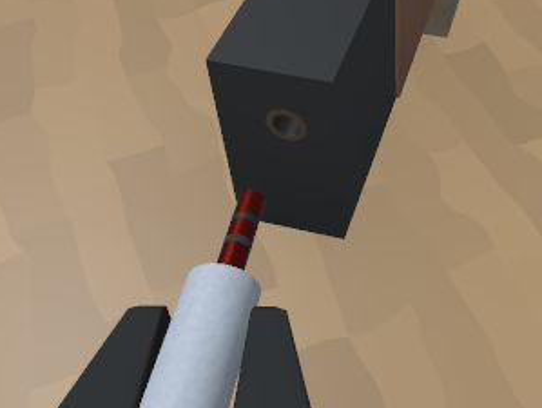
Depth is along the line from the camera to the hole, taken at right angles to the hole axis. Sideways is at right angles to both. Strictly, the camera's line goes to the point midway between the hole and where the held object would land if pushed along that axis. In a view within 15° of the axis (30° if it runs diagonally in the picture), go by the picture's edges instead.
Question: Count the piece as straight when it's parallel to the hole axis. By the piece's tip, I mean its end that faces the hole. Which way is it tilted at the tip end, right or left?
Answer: left
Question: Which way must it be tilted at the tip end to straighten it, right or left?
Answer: right
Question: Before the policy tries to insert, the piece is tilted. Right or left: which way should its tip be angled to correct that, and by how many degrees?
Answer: Right, 7 degrees
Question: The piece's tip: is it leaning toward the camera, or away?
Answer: away
